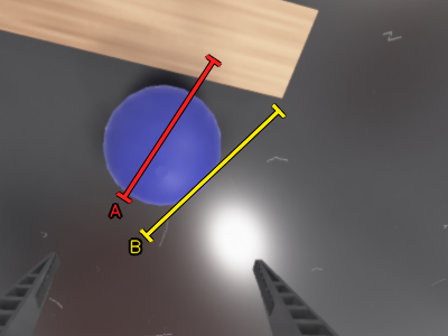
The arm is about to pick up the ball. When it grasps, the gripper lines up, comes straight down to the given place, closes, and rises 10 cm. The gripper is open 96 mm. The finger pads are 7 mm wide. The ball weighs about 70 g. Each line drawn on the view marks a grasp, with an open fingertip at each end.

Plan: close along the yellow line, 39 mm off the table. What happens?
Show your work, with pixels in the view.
Open fingertips: [146, 235] and [278, 110]
Way in: clear.
The fingers overlap it by 10 mm from their tips.
They meet a corner or a slope.
That's too steep for friction to hold.
Answer: It slips out as the fingers close.
